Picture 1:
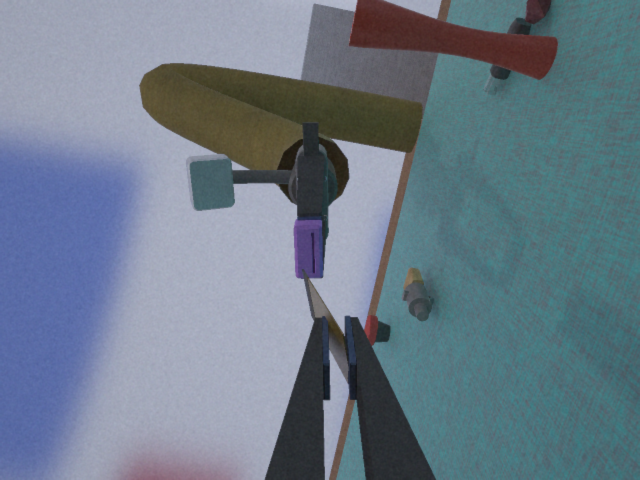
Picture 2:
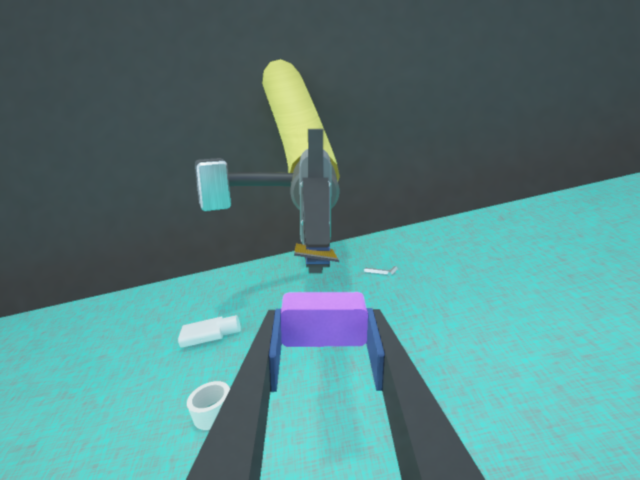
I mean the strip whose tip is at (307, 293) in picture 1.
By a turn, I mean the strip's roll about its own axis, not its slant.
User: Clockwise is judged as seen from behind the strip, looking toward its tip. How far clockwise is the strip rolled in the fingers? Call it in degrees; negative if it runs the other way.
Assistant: -9

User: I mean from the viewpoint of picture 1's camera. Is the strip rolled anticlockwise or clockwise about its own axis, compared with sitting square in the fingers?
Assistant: anticlockwise

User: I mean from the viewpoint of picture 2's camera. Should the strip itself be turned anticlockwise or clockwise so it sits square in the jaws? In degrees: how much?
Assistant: 9° anticlockwise
